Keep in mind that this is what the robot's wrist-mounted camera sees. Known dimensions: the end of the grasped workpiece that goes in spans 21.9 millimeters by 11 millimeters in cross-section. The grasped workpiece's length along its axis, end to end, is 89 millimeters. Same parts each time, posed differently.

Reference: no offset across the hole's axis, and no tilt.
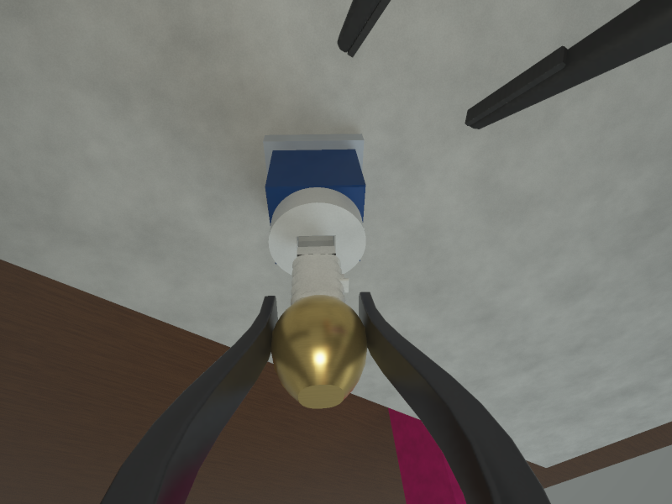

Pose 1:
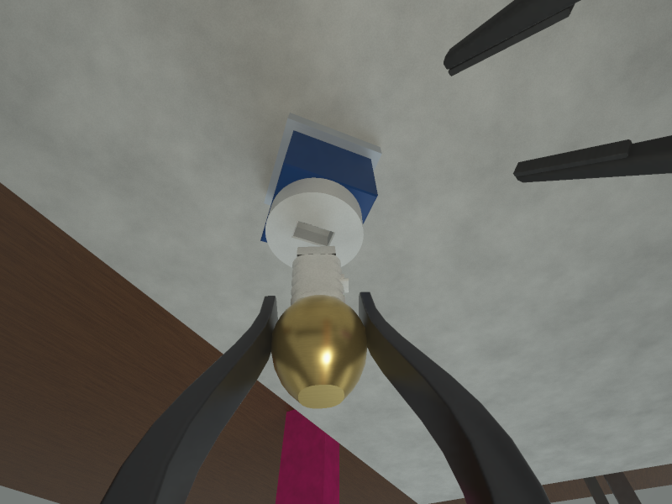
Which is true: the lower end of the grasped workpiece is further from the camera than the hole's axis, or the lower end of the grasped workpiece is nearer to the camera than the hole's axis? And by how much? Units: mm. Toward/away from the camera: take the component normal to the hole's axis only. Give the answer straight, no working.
further, 5.3 mm
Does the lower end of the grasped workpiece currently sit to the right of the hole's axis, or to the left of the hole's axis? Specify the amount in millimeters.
right, 2.9 mm
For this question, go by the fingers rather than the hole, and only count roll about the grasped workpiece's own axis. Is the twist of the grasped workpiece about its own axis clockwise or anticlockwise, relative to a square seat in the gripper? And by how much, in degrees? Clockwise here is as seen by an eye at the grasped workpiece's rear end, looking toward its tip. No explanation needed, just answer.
0 degrees
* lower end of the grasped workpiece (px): (316, 253)
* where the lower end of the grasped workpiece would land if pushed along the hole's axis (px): (317, 242)
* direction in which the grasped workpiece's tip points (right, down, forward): [-0.07, -0.62, 0.78]

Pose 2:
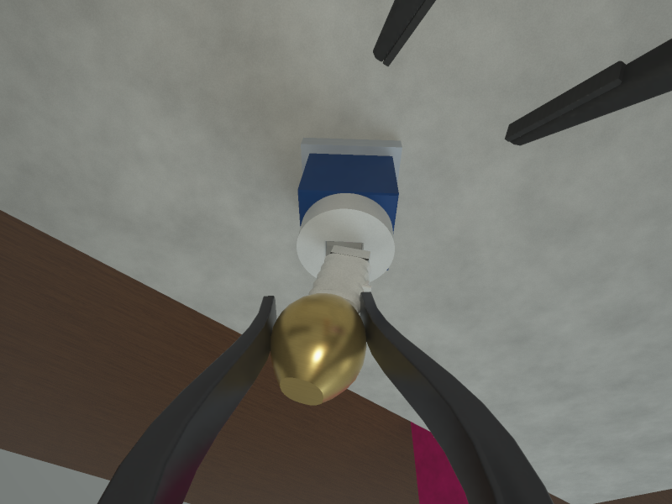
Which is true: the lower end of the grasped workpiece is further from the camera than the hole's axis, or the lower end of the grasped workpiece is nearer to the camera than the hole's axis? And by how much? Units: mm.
nearer, 1.4 mm
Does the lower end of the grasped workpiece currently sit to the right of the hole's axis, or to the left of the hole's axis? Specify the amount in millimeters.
right, 5.1 mm
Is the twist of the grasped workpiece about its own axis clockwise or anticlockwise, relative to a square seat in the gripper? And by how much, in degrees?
clockwise, 1 degree
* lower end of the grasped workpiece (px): (351, 255)
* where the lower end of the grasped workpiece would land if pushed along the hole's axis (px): (352, 249)
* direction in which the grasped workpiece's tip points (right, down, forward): [0.26, -0.59, 0.76]

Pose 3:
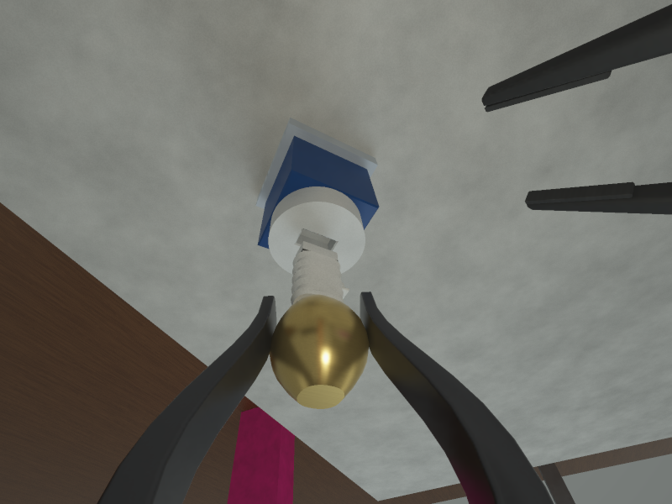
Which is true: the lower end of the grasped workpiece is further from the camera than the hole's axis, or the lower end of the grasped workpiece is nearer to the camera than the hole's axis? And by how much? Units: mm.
further, 0.1 mm
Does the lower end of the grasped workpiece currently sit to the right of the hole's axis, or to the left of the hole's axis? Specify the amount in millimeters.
0.0 mm
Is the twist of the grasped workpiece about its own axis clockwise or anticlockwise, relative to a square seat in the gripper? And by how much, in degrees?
clockwise, 26 degrees
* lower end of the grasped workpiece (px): (316, 253)
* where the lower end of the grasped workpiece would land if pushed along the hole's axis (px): (316, 242)
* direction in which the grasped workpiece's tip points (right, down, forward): [-0.06, -0.62, 0.78]
